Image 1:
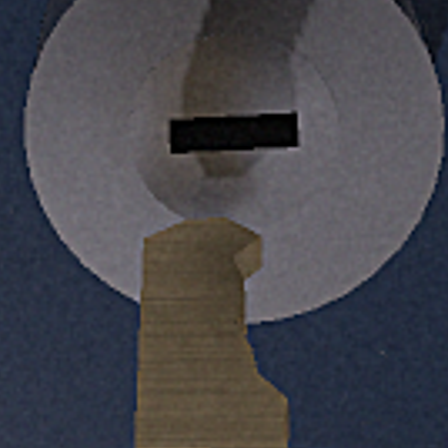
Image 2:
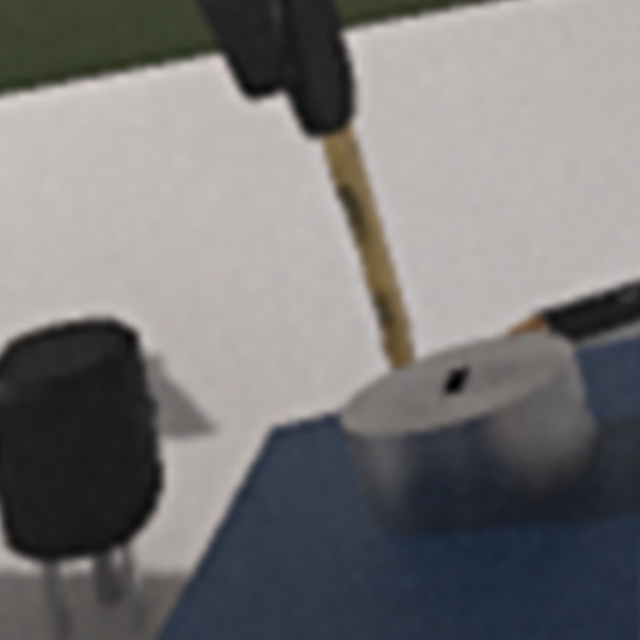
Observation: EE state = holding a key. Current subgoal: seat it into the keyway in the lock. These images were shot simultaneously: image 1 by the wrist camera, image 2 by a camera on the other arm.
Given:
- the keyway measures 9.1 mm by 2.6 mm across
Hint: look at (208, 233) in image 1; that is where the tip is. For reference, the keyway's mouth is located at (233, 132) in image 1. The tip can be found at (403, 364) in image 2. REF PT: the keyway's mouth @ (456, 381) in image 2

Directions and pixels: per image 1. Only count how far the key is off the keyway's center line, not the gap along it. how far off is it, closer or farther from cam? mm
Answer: farther, 6.2 mm

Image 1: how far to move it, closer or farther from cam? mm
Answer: closer, 6.2 mm
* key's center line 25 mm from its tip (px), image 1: (213, 424)
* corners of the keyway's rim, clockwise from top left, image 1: (168, 118), (297, 112), (299, 147), (170, 153)
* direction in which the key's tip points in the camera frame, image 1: [0.03, -0.24, 0.97]
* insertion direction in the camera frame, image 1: [0.03, -0.24, 0.97]
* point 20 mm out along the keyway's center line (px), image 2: (412, 226)
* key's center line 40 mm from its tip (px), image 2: (313, 53)
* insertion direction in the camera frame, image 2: [0.25, 0.95, 0.16]
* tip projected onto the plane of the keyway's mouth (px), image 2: (410, 387)
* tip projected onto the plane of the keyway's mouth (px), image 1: (207, 215)
